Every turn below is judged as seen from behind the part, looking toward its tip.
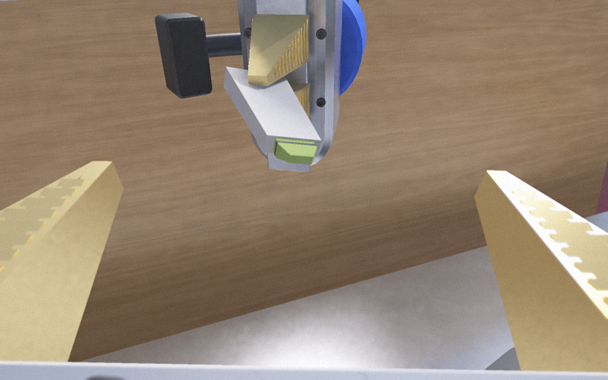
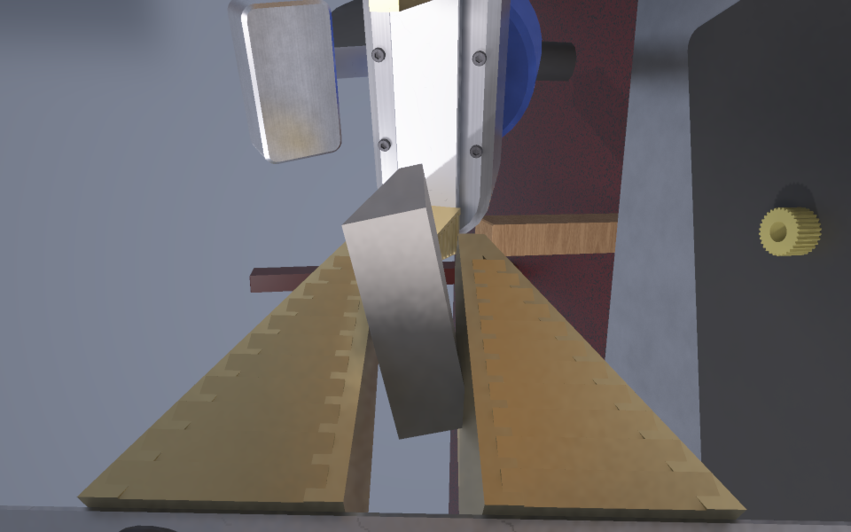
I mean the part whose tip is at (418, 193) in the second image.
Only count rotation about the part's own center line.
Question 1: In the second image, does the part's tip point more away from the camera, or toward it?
Away

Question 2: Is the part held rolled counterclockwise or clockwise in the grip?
Counterclockwise

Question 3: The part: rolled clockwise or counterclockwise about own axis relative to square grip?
Counterclockwise
